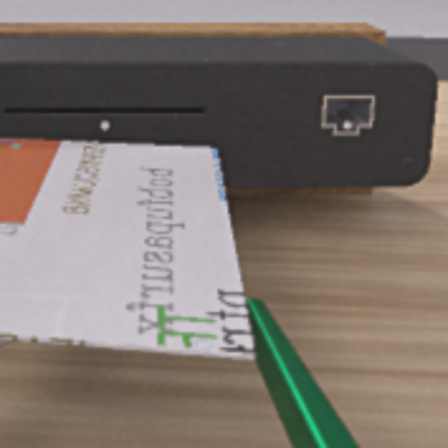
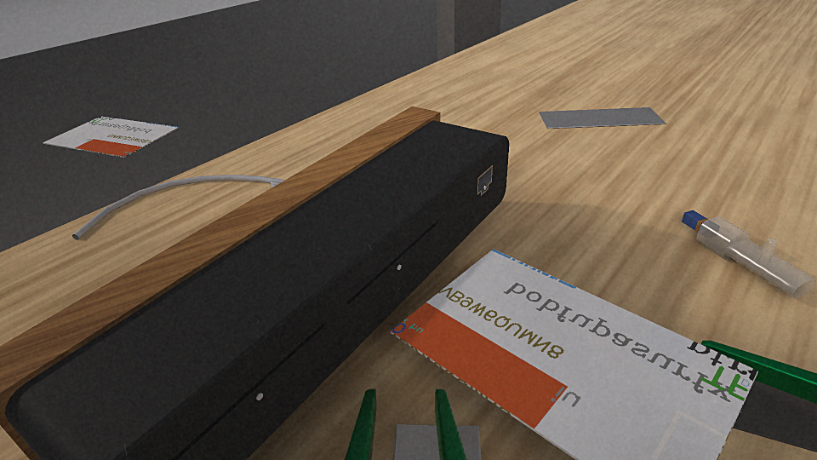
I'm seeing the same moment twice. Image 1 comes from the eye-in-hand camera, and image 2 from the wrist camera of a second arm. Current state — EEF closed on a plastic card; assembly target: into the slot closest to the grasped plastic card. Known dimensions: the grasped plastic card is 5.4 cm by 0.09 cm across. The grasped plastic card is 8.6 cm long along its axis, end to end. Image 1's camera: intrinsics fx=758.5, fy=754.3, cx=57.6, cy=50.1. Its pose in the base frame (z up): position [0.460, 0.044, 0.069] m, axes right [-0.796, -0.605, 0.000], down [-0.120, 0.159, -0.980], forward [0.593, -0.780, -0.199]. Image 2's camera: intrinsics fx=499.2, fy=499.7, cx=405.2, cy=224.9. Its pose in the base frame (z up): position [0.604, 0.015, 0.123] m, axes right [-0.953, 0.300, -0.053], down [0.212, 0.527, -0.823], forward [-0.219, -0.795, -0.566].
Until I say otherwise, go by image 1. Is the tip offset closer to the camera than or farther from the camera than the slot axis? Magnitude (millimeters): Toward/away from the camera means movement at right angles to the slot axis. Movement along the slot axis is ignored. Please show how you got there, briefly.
Image 1: tip at [104, 144], slot at [105, 111]
Image 2: tip at [446, 286], slot at [398, 258]
Let g be the gap along the axis, d the offset away from image 1's camera, and s the offset to the right in image 1
s ≈ -2.0 mm
In image 1 it looks 7.9 mm out along the axis: 0.28 g + 0.96 d + 0.02 s = 7.9
In image 2 it looks 18.7 mm out along the axis: 0.87 g + 0.41 d + 0.27 s = 18.7
Solving: g = 21.1 mm, d = 2.1 mm
So: Farther, 2.1 mm
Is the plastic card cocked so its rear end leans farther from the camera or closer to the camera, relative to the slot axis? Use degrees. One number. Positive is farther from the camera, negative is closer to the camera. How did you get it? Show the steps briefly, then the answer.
Tip at [104, 144]
50 mm back along its center line: [80, 229]
If it were straight, that would be at [120, 232]
The difference has a component of 9.2 px closer to the camera
At about 5.12 px/mm, that's 9.2 / 5.12 = 1.8 mm
Its rear end leans asin(1.8 / 50) = 2° that way, so its tip points farther from the camera
So: -2
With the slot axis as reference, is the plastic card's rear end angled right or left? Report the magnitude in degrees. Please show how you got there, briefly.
Tip at [104, 144]
50 mm back along its center line: [80, 229]
If it were straight, that would be at [120, 232]
The difference has a component of 38.6 px left
At about 5.51 px/mm, that's 38.6 / 5.51 = 7.0 mm
Its rear end leans asin(7.0 / 50) = 8° that way, so its tip points right
So: Left, 8 degrees
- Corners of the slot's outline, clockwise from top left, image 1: [7, 108], [203, 108], [202, 114], [7, 114]
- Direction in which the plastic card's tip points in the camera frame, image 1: [0.14, -0.19, 0.97]
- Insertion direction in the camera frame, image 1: [0.00, -0.20, 0.98]
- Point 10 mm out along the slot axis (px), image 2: [421, 267]
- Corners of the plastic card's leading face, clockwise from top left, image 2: [393, 328], [490, 250], [490, 252], [393, 330]
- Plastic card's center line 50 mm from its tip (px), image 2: [583, 363]
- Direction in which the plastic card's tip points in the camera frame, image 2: [-0.72, -0.35, 0.59]
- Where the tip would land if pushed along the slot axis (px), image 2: [395, 266]
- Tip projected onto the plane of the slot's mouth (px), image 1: [99, 119]
